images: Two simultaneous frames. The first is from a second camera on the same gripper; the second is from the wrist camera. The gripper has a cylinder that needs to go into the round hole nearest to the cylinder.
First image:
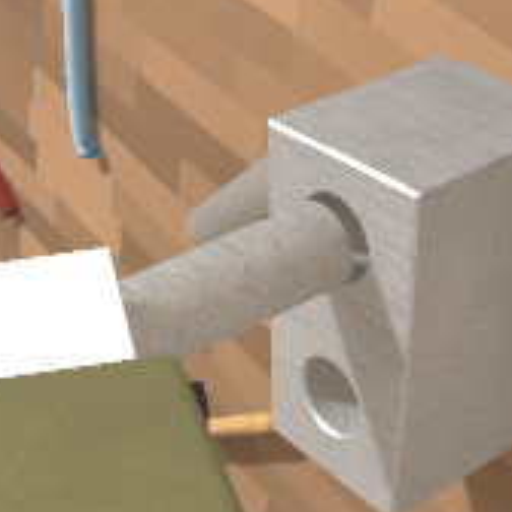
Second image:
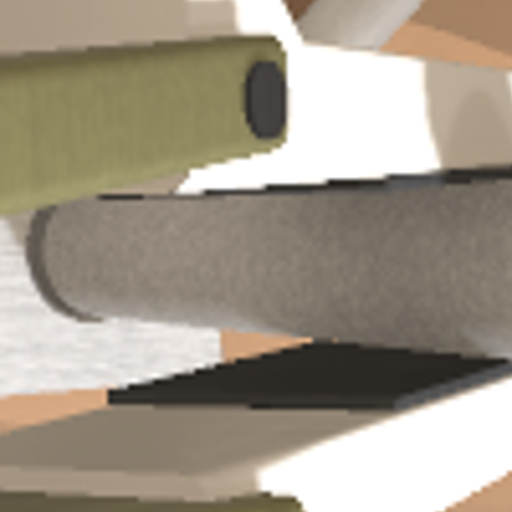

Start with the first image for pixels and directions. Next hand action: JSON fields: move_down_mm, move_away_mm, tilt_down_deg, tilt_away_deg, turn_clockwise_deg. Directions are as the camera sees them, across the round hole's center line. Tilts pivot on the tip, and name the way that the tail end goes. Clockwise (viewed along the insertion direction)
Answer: {"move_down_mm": 0.0, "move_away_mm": 0.1, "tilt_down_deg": 0, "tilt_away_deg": 0, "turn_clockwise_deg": 0}
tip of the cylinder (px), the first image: (322,244)
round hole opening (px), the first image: (334,238)
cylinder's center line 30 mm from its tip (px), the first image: (167,312)
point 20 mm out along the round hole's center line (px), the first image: (236,282)
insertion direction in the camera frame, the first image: [0.87, -0.37, 0.32]
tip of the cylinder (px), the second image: (103,249)
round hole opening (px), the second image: (91,248)
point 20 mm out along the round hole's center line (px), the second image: (191,252)
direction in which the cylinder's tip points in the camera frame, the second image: [-0.64, -0.06, 0.77]
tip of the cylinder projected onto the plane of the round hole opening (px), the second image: (90,248)
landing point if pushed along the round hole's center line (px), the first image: (334,238)
